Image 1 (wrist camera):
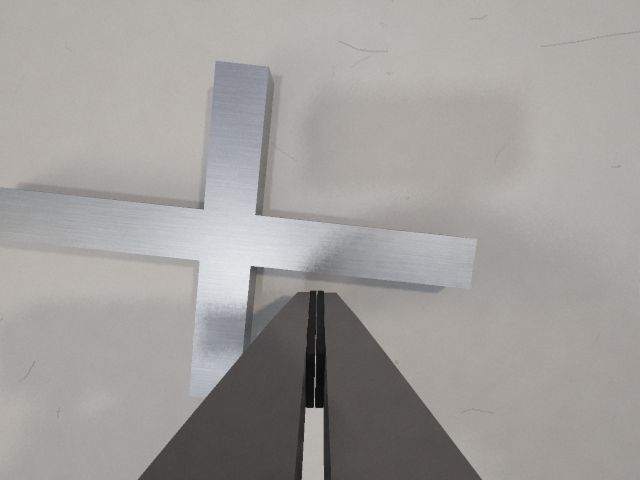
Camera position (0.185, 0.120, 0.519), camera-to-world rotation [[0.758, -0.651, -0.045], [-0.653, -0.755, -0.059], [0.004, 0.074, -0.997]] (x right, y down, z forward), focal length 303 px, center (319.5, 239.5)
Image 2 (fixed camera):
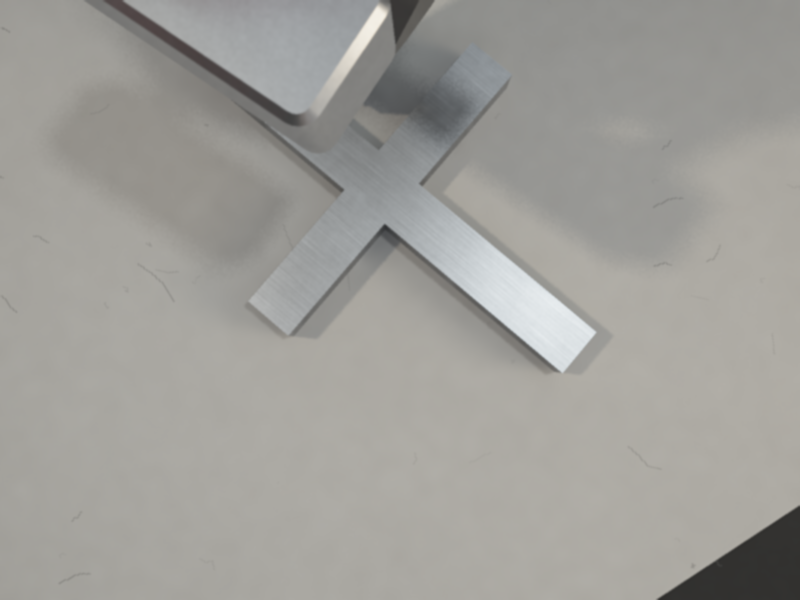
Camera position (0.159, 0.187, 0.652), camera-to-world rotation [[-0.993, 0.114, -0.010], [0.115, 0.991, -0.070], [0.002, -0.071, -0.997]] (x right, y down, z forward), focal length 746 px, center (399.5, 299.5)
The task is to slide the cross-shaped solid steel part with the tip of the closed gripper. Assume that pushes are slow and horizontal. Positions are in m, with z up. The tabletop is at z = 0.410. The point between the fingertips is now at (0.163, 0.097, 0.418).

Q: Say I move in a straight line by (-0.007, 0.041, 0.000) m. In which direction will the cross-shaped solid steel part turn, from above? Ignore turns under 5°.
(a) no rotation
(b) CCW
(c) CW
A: a

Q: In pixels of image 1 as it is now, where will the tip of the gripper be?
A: (218, 234)

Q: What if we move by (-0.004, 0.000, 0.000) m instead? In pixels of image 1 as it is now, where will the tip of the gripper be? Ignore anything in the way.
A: (306, 320)
